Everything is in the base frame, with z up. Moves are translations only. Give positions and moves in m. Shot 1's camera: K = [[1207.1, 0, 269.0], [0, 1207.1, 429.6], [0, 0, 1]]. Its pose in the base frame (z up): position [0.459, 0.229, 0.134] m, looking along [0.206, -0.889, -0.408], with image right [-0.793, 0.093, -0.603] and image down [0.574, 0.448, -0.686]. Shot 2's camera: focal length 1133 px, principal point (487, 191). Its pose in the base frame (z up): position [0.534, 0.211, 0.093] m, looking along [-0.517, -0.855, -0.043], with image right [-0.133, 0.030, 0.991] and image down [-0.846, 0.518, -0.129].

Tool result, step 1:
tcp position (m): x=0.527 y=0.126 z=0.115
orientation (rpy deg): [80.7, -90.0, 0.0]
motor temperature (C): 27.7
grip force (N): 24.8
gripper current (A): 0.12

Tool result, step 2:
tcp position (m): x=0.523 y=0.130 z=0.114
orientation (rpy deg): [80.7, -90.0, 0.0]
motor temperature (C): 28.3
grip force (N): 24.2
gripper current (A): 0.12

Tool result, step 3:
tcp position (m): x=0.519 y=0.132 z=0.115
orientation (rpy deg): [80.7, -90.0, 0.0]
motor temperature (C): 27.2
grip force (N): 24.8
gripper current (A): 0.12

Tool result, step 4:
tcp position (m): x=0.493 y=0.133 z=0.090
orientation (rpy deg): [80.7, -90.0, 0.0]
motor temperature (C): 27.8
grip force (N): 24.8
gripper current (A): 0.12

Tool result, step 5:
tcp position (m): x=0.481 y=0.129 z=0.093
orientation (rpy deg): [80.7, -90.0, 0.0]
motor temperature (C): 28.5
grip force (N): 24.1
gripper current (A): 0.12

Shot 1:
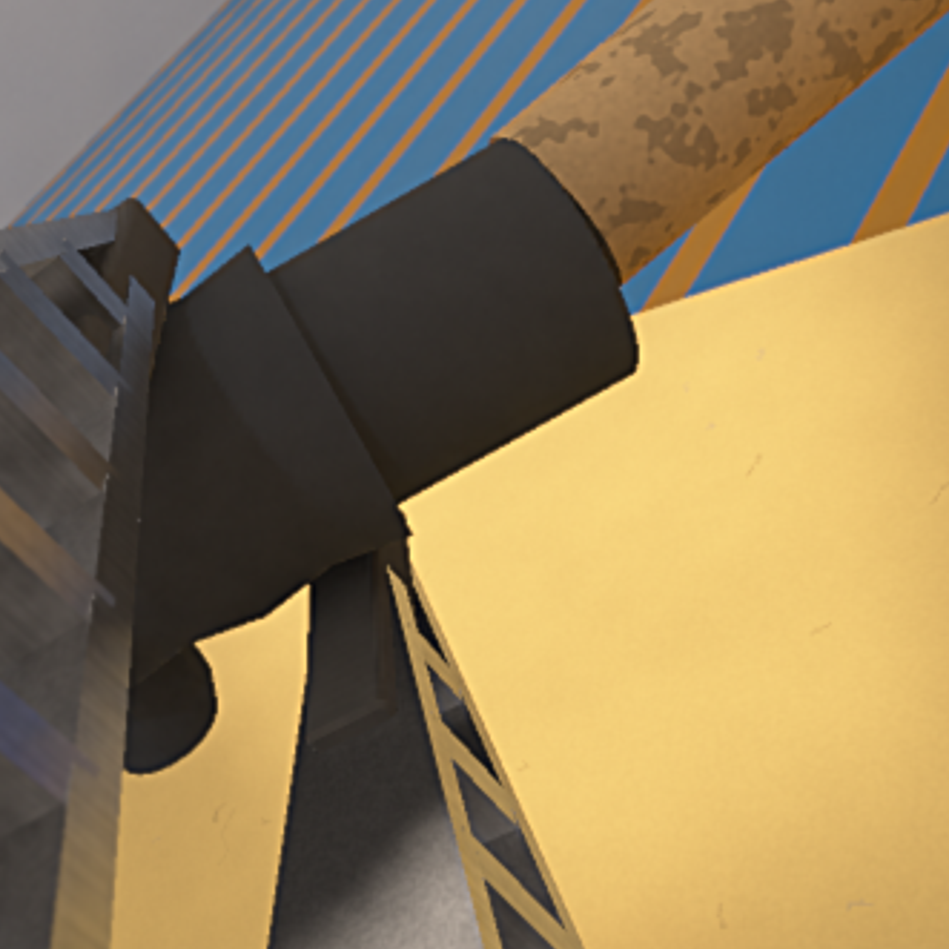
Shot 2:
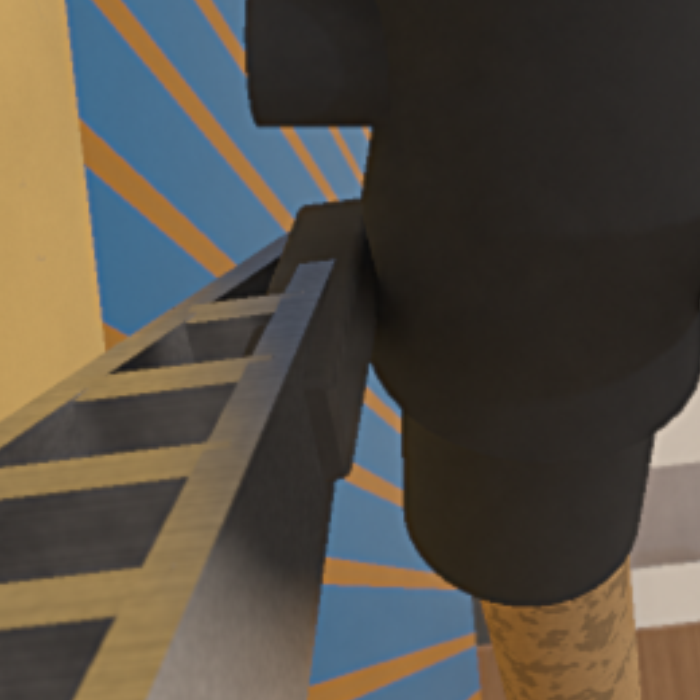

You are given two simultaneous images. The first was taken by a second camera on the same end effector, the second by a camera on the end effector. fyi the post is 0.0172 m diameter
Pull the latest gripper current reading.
0.12 A

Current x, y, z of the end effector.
x=0.481 y=0.129 z=0.093

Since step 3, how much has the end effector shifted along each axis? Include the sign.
x=-0.038 y=-0.003 z=-0.022
